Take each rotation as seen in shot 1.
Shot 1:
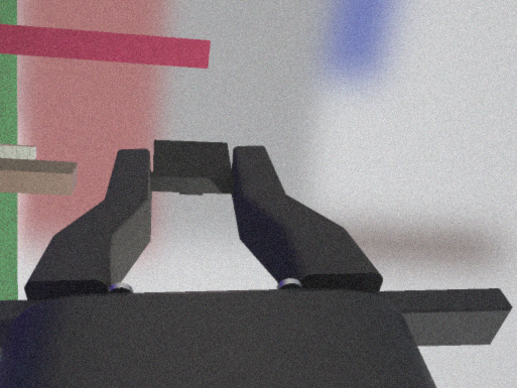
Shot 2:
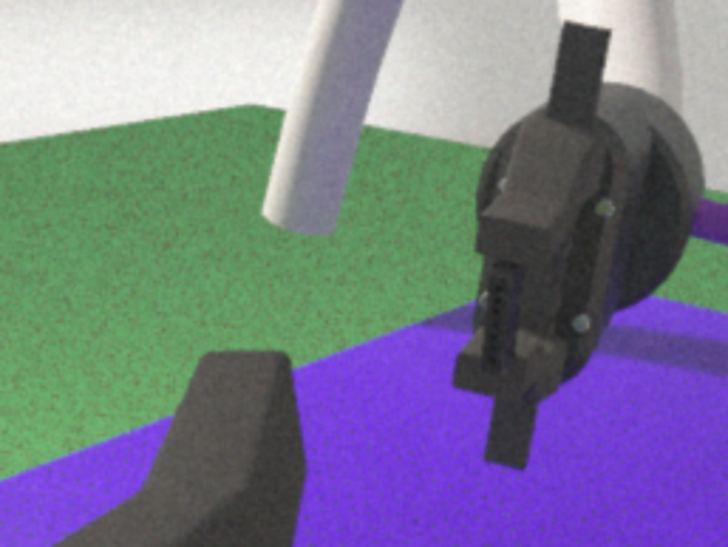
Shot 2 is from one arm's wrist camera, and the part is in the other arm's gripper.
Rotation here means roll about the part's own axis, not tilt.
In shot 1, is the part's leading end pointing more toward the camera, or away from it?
away
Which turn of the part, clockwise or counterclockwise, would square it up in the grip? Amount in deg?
counterclockwise, 4 deg
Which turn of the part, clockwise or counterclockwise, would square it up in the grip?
counterclockwise
